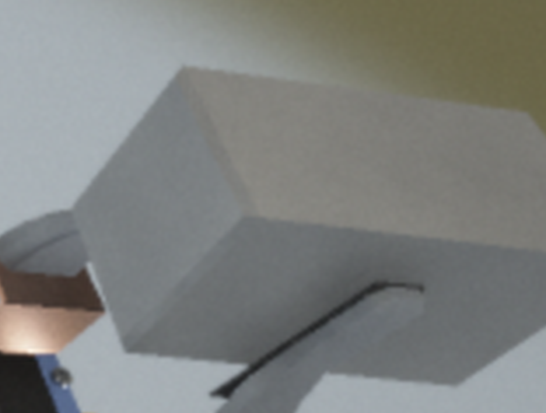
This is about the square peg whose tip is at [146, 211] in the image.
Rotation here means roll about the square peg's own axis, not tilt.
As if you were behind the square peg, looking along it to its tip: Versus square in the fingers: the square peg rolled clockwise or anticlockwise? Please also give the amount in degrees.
3° clockwise
